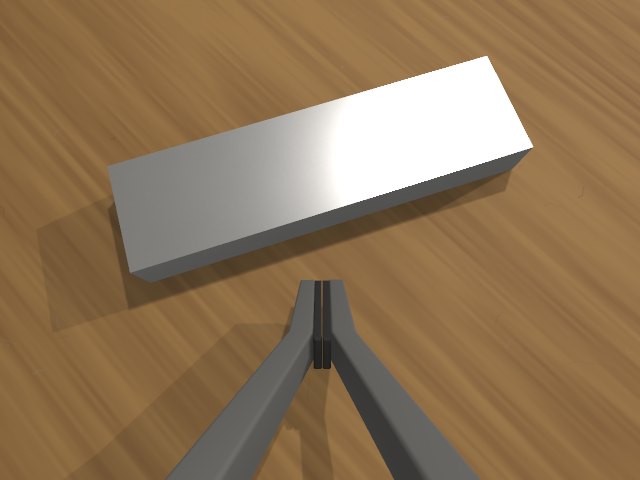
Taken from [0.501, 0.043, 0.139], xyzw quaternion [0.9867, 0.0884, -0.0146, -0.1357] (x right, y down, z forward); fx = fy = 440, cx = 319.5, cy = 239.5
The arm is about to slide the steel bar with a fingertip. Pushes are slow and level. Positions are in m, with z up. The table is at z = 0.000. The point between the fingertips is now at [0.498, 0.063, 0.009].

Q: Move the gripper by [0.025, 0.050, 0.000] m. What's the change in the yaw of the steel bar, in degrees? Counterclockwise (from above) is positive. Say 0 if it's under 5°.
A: 12

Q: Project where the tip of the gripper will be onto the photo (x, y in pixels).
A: [424, 156]

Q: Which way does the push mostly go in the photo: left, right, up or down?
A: up
